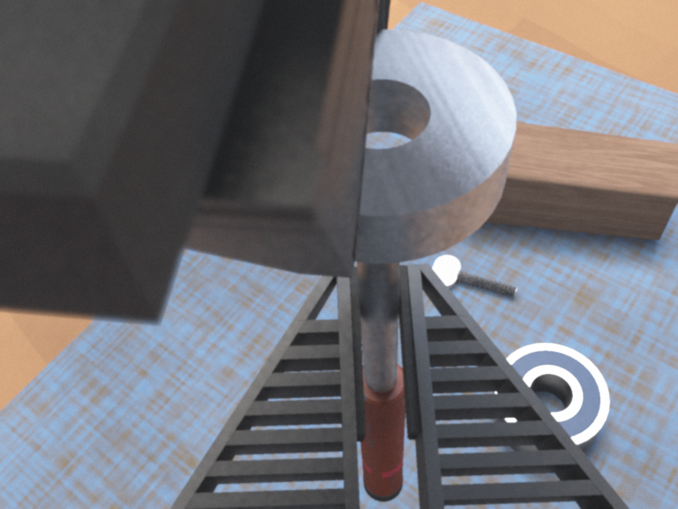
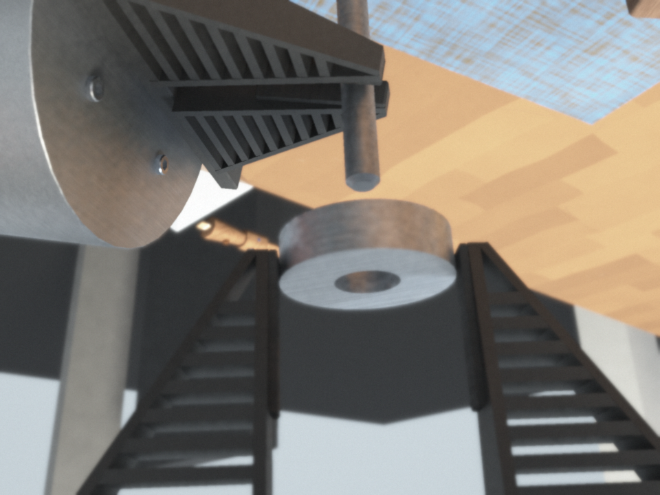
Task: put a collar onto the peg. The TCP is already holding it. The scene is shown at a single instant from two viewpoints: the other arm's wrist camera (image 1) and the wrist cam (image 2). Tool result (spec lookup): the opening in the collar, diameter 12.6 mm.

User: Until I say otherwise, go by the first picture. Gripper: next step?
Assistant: It's lined up and straight, so guide it straight on.

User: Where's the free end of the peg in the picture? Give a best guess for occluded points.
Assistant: (377, 212)

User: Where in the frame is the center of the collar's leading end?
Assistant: (380, 164)

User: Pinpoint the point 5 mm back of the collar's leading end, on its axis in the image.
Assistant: (380, 138)

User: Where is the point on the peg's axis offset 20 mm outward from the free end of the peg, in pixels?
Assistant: (374, 110)

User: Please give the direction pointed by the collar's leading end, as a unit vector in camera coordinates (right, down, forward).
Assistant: [0.06, 0.59, 0.81]

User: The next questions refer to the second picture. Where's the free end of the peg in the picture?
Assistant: (363, 186)

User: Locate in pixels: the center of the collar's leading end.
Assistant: (364, 236)

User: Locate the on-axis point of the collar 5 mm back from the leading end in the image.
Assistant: (366, 260)

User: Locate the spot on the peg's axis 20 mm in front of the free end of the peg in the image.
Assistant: (369, 281)

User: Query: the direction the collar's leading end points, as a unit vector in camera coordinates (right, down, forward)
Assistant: [-0.04, -0.92, 0.39]

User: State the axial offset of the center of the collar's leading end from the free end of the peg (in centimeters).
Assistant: 1.06

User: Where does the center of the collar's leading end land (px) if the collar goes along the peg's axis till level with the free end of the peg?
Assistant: (361, 188)

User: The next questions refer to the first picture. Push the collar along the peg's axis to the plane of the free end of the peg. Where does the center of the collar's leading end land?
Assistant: (381, 214)
